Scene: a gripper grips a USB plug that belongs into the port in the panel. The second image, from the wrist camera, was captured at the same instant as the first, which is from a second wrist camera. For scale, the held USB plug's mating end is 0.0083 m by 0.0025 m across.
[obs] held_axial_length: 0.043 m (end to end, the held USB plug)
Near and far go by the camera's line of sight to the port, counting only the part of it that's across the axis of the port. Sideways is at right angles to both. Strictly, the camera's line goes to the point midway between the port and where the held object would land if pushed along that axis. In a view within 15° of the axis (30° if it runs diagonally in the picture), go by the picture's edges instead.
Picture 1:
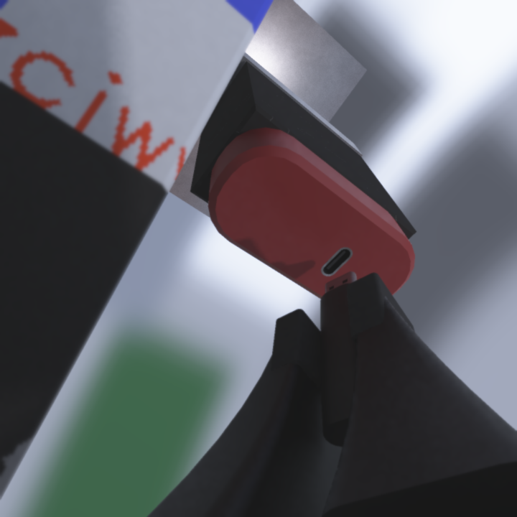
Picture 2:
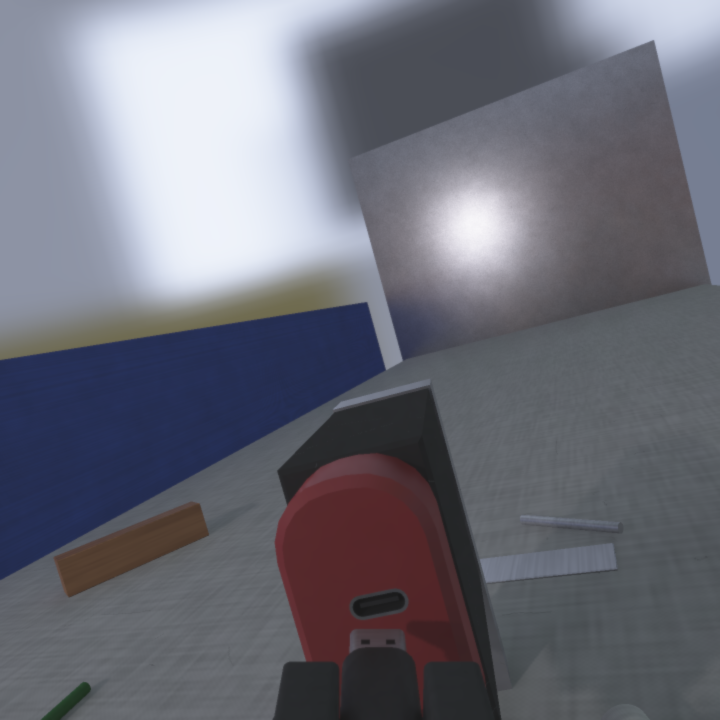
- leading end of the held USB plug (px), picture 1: (340, 280)
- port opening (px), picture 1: (336, 261)
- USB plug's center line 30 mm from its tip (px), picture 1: (347, 371)
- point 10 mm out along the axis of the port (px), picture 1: (345, 284)
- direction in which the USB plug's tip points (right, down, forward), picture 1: [0.11, -0.54, 0.83]
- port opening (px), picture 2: (378, 604)
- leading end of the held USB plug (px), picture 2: (377, 635)
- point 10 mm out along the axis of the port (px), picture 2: (372, 636)
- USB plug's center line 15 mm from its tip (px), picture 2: (380, 710)
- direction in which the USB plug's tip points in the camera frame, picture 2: [0.00, -0.21, 0.98]
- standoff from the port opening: 8 mm
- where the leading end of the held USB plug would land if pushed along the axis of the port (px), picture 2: (382, 607)
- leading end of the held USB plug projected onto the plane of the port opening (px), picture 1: (333, 261)
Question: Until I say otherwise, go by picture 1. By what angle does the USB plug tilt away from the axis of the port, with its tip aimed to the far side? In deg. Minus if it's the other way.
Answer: 4
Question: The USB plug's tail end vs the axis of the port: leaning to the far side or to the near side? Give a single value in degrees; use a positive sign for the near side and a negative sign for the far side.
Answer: 4
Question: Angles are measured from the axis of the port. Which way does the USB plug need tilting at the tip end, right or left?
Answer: Left
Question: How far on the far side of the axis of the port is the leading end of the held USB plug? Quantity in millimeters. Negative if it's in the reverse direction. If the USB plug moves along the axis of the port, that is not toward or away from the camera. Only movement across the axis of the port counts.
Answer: 0
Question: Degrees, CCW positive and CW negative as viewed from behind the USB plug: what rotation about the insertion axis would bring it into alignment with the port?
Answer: 16°
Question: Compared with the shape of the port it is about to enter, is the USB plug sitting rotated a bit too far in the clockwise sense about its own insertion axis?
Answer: Yes
